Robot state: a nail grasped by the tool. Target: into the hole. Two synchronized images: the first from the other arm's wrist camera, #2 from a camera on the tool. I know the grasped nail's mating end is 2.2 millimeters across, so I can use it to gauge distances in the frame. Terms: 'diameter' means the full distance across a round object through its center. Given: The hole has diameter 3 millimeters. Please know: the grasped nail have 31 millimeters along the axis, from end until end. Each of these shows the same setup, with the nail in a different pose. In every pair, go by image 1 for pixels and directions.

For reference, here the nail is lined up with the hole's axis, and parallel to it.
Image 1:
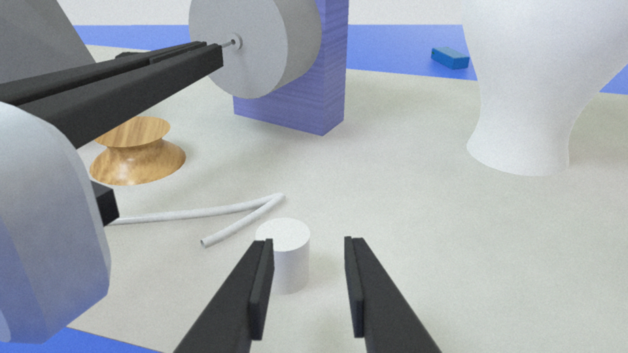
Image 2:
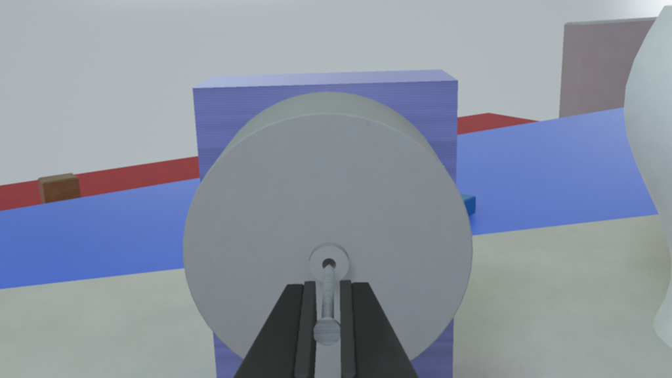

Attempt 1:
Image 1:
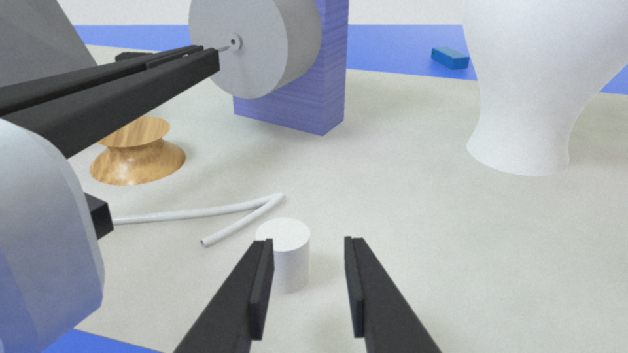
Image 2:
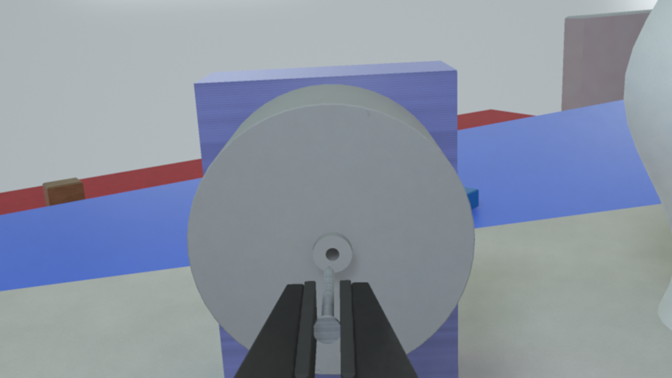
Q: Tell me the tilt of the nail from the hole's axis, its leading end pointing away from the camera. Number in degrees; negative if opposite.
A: 0.5
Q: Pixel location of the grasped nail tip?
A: (229, 46)
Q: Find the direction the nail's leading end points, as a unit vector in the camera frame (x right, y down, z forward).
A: [0.50, -0.42, 0.76]

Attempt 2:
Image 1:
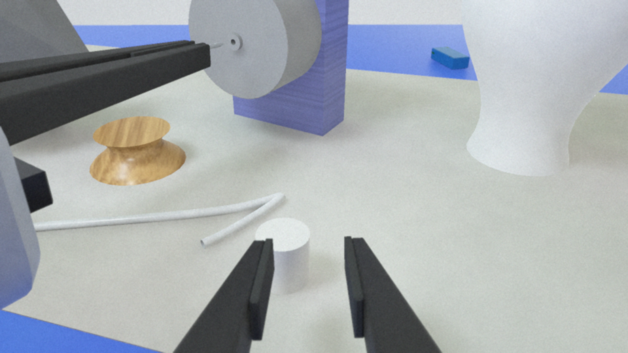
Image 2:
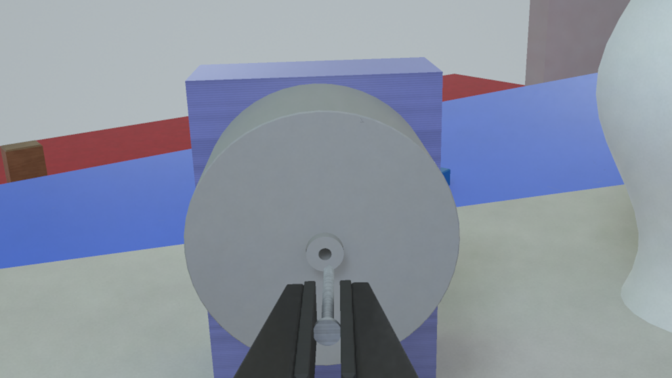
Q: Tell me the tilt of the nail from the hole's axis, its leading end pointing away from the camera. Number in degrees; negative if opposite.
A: -1.4
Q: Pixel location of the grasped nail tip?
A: (223, 43)
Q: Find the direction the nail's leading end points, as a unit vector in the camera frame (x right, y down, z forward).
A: [0.54, -0.37, 0.76]
